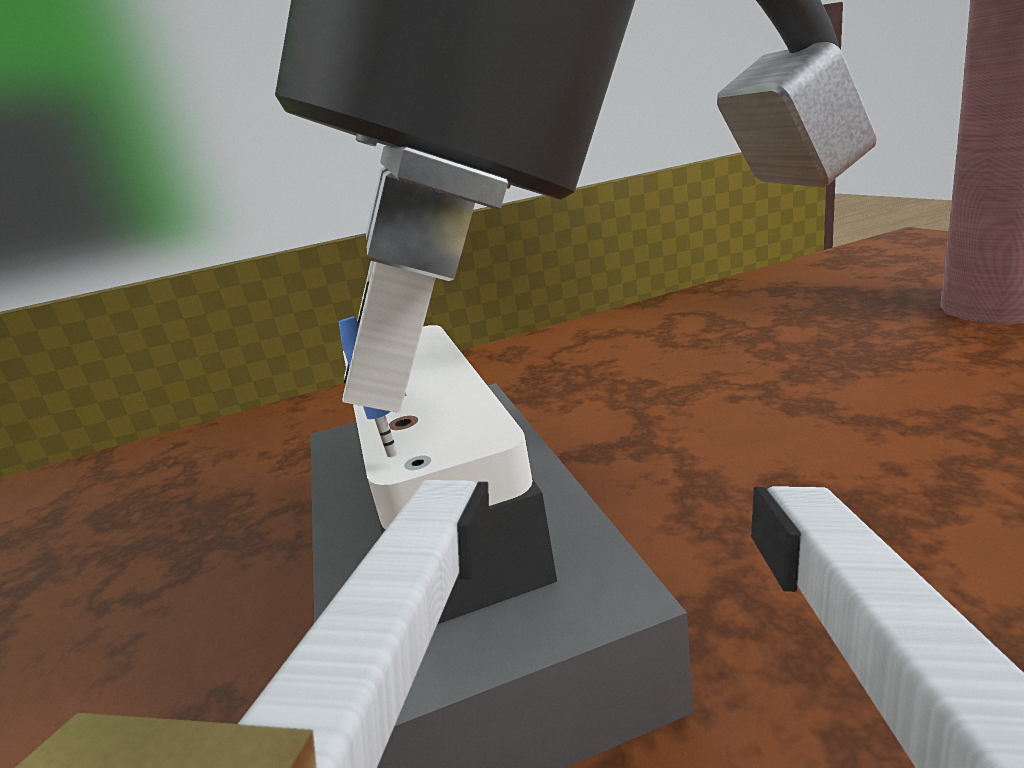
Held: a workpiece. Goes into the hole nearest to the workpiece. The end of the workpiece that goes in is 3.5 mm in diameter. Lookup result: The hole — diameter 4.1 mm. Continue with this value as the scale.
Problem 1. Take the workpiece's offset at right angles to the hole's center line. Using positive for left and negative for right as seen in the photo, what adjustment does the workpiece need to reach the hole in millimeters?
-6.7 mm
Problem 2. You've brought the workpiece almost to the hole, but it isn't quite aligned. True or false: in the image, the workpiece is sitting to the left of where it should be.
True
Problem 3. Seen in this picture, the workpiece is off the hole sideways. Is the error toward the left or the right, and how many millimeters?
Toward the left, 6.7 mm
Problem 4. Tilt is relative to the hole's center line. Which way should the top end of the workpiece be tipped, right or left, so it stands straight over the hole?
It should be tipped right.
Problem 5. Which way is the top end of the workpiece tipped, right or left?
It's tipped left.
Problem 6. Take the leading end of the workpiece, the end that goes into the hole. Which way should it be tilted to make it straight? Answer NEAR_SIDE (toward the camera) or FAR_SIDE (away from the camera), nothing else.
FAR_SIDE
